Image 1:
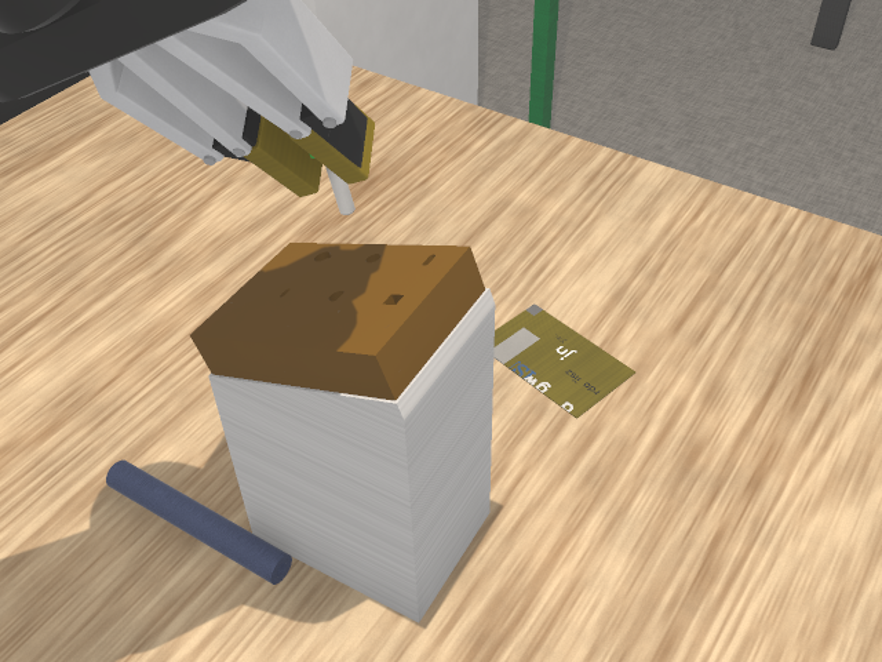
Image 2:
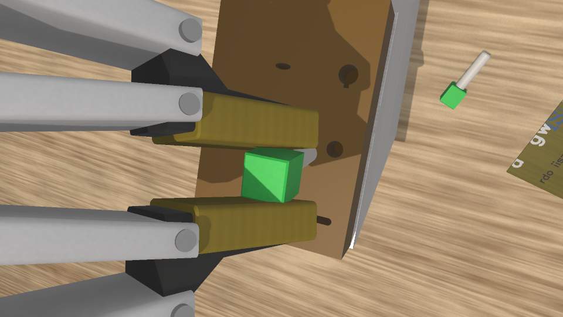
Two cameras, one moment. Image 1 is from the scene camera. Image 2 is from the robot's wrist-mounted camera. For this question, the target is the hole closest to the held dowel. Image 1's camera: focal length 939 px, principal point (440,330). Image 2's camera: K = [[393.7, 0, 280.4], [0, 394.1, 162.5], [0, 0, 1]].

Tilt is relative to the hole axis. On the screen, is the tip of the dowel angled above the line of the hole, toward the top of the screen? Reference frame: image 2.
Yes

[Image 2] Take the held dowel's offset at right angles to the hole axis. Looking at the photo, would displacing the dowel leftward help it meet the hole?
No

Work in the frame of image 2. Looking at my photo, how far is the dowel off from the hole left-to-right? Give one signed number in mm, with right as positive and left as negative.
-3.8 mm
